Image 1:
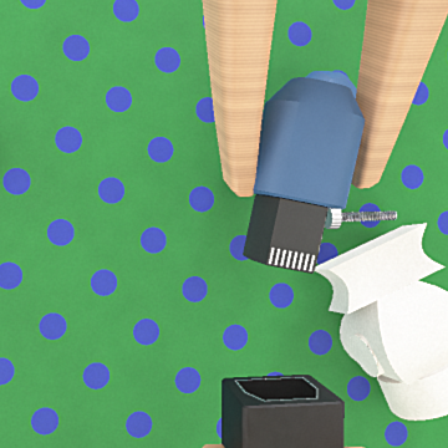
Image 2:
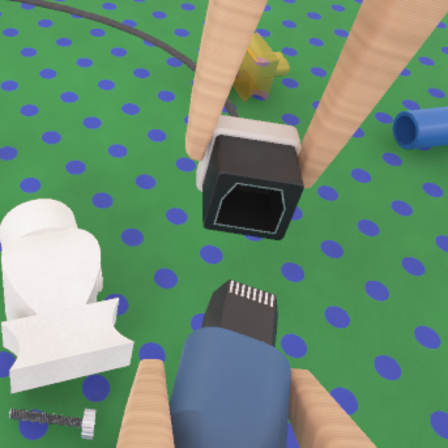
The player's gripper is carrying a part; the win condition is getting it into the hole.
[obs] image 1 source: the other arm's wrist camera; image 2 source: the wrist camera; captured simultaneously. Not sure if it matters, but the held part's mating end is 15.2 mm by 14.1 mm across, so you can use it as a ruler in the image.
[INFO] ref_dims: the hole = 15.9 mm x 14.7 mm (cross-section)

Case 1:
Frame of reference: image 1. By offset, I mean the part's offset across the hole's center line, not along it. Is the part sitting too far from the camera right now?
Yes

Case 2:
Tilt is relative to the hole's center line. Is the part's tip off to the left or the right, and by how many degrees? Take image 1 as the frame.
The left, 12°

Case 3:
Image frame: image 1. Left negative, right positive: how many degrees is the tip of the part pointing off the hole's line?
-12°
